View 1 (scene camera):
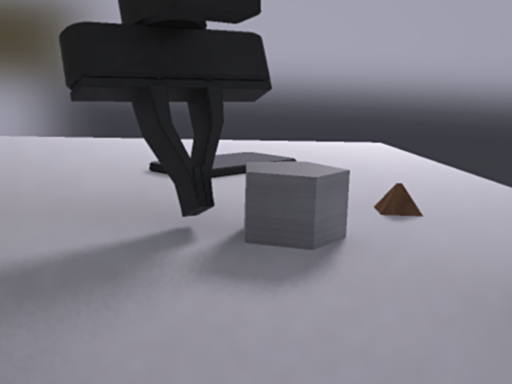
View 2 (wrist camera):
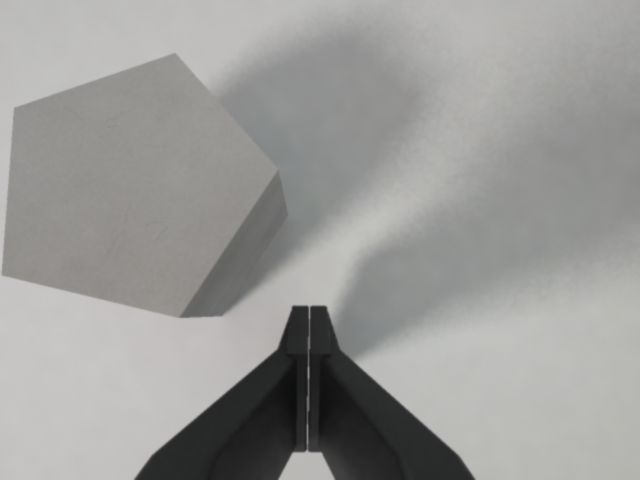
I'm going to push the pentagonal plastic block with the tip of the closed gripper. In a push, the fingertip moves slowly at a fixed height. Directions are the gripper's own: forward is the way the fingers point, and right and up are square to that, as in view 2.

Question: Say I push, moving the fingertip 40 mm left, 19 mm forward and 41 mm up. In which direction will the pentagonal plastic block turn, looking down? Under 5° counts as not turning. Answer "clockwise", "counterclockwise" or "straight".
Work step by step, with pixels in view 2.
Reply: The push goes from (308, 347) to (181, 191).
In view 2, it goes mostly up.
The center of mass is at (164, 204). Projected to the push's height, it's at (176, 213).
The push's line passes right of the center of mass.
Pushing up, right of the center of mass, turns it counterclockwise.
Answer: counterclockwise
